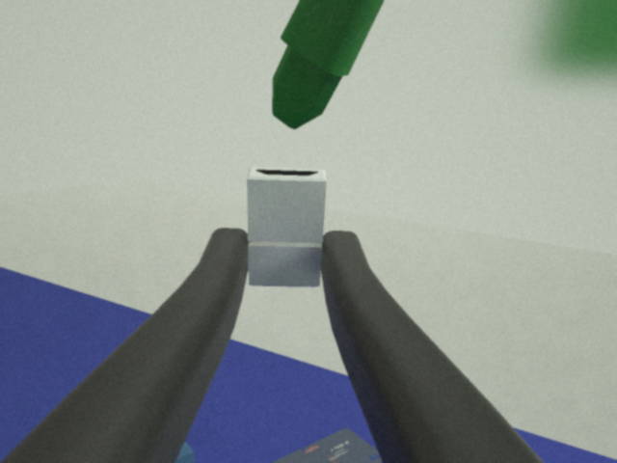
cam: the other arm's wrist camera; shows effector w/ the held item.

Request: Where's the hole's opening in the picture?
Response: [287, 172]

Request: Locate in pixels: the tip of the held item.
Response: [282, 121]

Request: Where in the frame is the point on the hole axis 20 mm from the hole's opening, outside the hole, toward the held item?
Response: [289, 57]

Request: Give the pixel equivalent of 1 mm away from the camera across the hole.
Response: 2.0

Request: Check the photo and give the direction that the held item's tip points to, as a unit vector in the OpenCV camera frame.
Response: [-0.45, 0.72, 0.52]

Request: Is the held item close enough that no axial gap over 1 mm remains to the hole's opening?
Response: No

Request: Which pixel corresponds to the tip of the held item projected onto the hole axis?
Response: [288, 117]

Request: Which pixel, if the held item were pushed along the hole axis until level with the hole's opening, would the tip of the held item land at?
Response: [281, 177]

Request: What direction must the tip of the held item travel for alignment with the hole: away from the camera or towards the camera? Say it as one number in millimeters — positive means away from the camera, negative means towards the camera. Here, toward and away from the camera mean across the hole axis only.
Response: +3

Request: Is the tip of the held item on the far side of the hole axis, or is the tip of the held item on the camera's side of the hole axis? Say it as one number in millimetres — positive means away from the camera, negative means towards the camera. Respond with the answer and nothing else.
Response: -3

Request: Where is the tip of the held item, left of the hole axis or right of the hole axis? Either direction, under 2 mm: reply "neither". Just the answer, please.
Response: neither

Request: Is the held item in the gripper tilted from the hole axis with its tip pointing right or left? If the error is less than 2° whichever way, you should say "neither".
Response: Left

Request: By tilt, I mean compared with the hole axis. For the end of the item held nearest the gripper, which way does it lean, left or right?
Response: right

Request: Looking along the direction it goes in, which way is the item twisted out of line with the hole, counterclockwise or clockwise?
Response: It's twisted 30° clockwise out of line.

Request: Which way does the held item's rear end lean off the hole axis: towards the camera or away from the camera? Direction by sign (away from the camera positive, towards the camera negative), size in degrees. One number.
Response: -8

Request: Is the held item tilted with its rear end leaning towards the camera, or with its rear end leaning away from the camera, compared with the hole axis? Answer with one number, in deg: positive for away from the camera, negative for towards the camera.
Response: -8

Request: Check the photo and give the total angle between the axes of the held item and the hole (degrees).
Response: 25°

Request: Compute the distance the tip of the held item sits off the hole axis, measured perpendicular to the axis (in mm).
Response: 3 mm
